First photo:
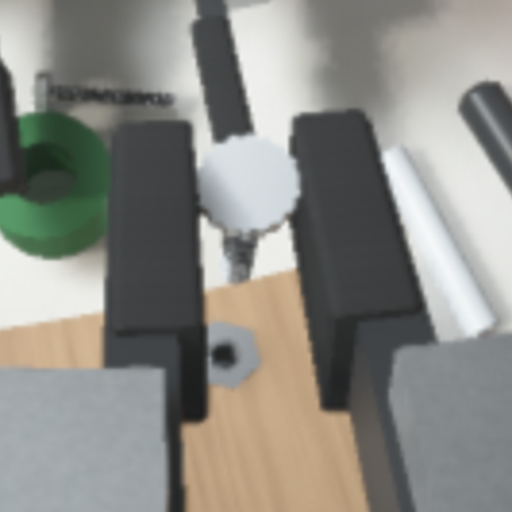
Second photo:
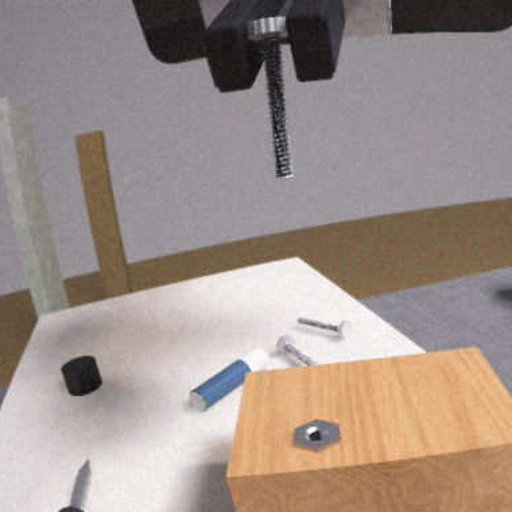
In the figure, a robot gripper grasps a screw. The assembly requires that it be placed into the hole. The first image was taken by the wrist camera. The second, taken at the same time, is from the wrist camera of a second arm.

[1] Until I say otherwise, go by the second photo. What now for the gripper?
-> It's lined up and straight, so slide it straight in.
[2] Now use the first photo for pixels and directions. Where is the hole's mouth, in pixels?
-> (224, 354)
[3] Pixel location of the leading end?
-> (236, 269)
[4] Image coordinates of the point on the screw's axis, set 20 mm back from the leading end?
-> (242, 222)
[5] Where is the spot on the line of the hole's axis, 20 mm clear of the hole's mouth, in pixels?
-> (226, 334)
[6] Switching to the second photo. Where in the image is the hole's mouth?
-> (316, 433)
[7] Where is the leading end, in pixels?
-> (284, 177)
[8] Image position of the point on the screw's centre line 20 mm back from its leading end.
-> (274, 82)
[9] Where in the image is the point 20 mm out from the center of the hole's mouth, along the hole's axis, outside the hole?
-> (307, 364)
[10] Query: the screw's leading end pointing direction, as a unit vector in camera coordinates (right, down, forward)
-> [0.08, 0.91, 0.41]
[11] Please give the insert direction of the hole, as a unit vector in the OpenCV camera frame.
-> [0.08, 0.91, 0.41]
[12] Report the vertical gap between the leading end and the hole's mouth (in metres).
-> 0.063 m
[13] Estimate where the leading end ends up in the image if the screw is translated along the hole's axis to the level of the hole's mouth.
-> (316, 433)
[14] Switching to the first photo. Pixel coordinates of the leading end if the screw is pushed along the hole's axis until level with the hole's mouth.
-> (224, 354)
